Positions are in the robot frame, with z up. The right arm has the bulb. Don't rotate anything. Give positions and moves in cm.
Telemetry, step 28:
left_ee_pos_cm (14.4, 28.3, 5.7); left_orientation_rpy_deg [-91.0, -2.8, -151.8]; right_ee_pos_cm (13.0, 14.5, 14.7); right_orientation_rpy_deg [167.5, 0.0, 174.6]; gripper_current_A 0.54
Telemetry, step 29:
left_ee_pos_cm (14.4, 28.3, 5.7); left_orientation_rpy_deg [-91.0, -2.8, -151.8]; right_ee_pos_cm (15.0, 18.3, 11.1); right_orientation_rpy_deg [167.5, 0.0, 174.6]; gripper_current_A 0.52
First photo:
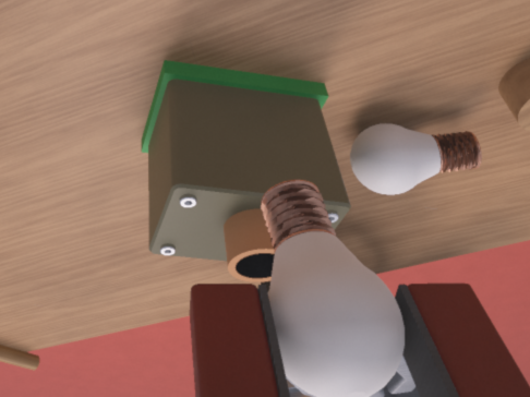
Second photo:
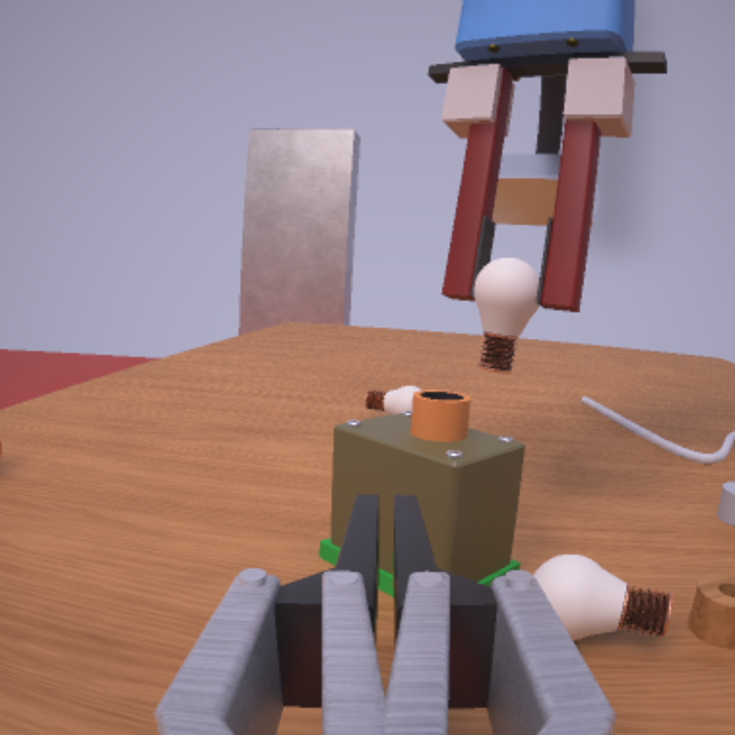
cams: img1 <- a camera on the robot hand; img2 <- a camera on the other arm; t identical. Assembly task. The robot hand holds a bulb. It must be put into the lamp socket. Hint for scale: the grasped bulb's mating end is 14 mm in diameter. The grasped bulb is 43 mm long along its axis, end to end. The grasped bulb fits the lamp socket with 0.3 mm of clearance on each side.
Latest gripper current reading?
0.52 A

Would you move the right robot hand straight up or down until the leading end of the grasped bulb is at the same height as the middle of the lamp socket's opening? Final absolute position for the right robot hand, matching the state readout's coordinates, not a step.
(15.0, 18.3, 10.6)

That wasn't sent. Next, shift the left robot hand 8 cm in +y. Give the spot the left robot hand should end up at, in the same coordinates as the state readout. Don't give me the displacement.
(14.4, 36.3, 5.7)
